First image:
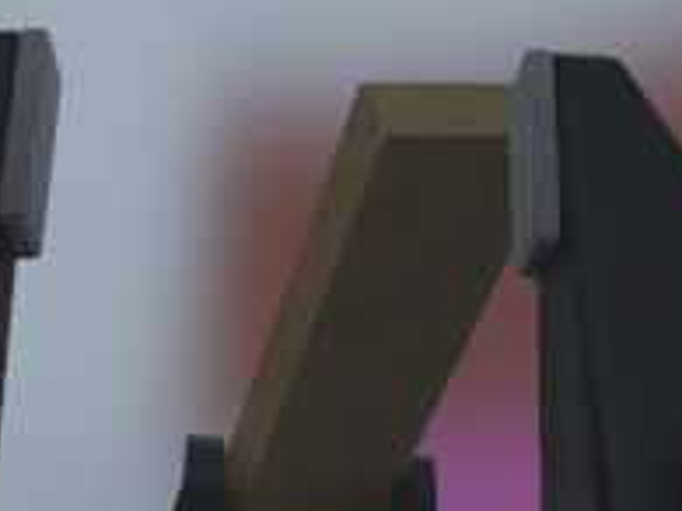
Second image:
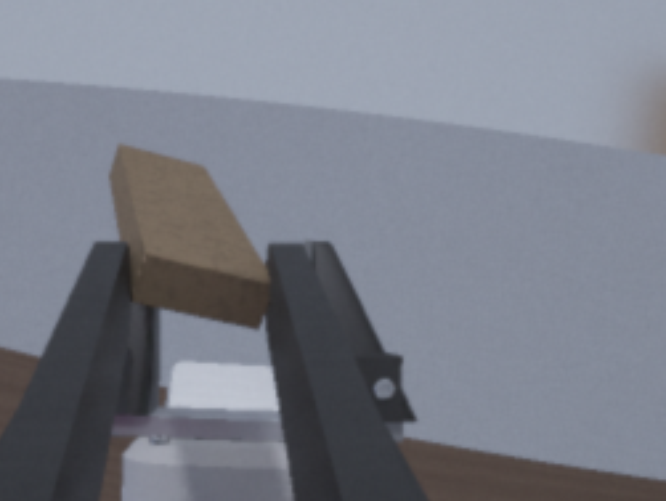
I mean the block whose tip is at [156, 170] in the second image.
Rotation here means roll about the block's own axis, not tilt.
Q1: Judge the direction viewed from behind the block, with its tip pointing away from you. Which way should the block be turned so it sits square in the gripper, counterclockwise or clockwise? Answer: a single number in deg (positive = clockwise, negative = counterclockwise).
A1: -17
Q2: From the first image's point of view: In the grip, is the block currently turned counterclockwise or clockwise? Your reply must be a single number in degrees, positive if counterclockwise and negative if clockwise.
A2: 17
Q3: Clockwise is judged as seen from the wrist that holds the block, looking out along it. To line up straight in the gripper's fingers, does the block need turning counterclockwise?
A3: Yes
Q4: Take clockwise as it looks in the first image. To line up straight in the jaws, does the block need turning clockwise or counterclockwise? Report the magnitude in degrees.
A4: 17 degrees clockwise
